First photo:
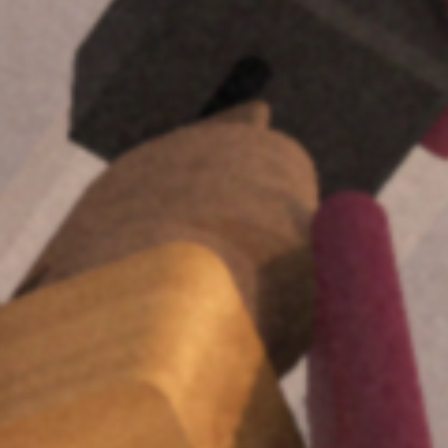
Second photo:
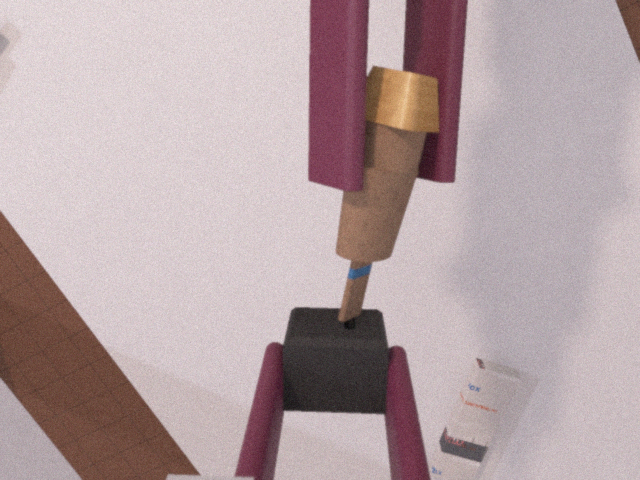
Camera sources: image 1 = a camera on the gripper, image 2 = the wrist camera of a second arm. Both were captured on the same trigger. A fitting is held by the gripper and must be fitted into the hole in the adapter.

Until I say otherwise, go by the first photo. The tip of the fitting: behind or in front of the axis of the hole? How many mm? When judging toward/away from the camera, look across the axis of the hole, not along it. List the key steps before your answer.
The first photo: tip at (215, 125), hole at (225, 109)
The second photo: tip at (349, 316), hole at (349, 320)
Let g be the gap along the axis, d the offset away from the first photo's camera, and s the offset to the right in the first photo
s ≈ -0.9 mm
In the first photo it looks 1.4 mm out along the axis: 0.45 g + 0.89 d = 1.4
In the second photo it looks 1.1 mm out along the axis: 0.93 g + 0.29 d - 0.23 s = 1.1
Solving: g = 0.6 mm, d = 1.3 mm
Answer: 1.3 mm behind
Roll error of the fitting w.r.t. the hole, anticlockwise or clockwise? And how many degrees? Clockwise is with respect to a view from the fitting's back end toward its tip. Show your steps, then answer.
Across its tip, its midline runs from (167, 144) to (265, 107)
Matched to the hole, that would run from (186, 166) to (246, 84)
So it's rolled about 32° clockwise
Answer: 32° clockwise
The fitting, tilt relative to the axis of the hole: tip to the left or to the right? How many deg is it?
7° right
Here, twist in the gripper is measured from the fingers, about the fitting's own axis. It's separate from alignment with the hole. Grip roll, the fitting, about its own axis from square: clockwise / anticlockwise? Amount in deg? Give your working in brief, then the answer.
Across its tip, its midline runs from (167, 144) to (265, 107)
Square in the fingers, that would run from (162, 122) to (270, 128)
So it's rolled about 25° anticlockwise
Answer: 25° anticlockwise
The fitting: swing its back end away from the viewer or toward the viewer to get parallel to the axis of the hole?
Away
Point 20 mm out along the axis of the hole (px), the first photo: (232, 223)
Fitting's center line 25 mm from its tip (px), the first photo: (181, 236)
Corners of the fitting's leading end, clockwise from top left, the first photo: (162, 135), (261, 97), (269, 116), (171, 153)
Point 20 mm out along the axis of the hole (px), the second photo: (351, 248)
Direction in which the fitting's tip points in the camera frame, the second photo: [-0.19, 0.94, 0.28]
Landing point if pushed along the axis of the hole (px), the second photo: (349, 318)
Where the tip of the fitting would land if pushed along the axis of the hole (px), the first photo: (215, 122)
